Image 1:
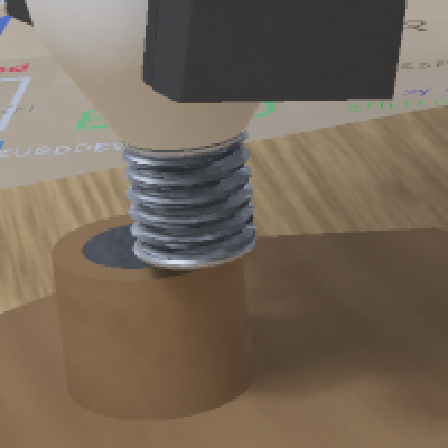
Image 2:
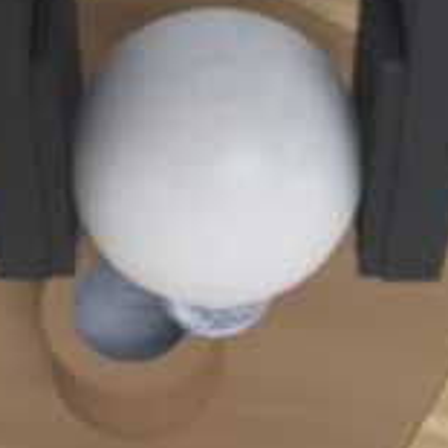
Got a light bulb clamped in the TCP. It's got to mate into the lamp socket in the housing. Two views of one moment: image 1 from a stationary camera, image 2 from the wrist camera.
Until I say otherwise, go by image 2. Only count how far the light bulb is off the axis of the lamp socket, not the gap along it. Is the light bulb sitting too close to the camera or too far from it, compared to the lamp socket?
Too far
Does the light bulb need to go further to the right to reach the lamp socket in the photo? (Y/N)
N
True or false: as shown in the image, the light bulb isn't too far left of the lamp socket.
True
